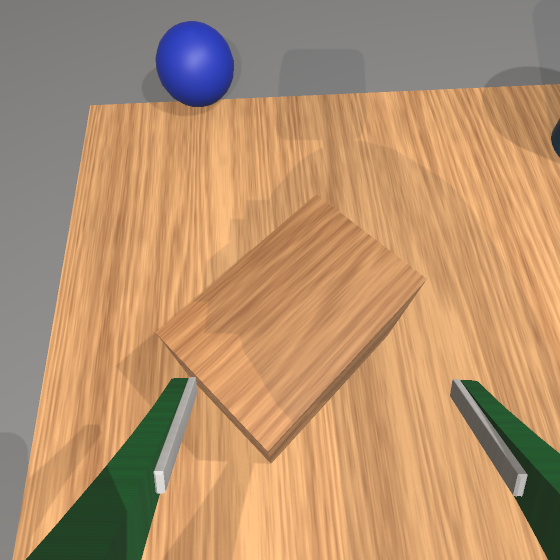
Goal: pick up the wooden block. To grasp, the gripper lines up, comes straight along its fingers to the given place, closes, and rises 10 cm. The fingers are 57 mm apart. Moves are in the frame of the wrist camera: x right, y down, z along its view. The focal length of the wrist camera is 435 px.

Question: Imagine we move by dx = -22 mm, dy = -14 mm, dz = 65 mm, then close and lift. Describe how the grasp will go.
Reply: A finger hits the wooden block on the way in.

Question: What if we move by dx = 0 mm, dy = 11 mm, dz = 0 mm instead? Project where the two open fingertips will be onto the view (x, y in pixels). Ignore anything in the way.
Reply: [196, 432] and [450, 434]

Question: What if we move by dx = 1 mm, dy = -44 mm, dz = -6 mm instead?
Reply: [196, 182] and [466, 184]

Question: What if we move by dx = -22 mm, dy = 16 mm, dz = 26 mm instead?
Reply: [136, 417] and [335, 419]

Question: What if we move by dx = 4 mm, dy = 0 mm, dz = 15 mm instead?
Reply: [223, 370] and [442, 372]

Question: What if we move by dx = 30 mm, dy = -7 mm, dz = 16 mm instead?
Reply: [321, 344] and [539, 346]

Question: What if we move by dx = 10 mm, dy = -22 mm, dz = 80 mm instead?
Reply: [259, 283] and [398, 284]

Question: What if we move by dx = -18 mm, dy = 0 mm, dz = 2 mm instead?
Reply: [118, 383] and [367, 385]

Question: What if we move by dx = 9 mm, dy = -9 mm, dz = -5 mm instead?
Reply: [235, 346] and [502, 348]
